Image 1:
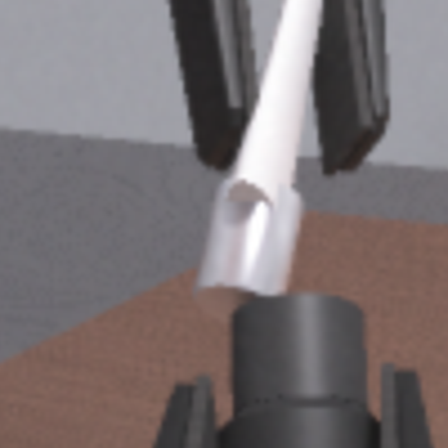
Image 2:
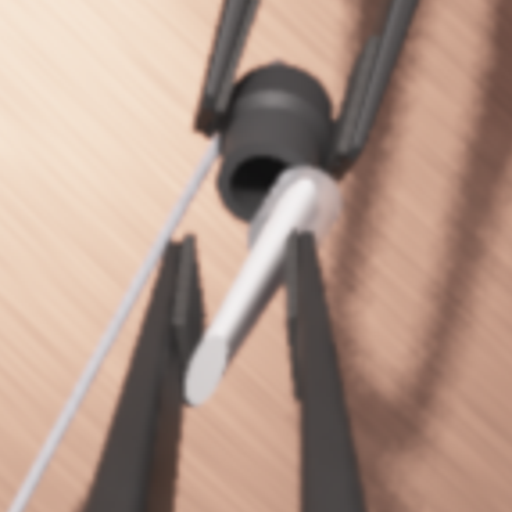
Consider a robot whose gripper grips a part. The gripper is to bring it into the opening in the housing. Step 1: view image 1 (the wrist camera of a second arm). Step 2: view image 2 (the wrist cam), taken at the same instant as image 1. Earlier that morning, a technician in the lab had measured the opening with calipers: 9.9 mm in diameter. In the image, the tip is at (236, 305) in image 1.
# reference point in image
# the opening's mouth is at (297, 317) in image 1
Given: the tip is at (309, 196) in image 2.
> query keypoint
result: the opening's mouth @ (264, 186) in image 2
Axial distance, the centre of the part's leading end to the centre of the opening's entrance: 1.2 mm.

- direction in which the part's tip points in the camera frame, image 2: [0.28, -0.34, 0.90]
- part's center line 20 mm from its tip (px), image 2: (262, 275)
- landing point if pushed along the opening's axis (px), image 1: (236, 316)

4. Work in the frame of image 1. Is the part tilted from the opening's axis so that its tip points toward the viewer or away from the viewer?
toward
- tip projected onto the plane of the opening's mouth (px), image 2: (310, 192)
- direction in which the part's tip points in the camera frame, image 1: [-0.14, 0.81, -0.57]
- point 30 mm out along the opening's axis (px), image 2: (240, 310)
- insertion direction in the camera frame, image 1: [0.07, 0.86, -0.50]
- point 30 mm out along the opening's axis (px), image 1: (288, 63)
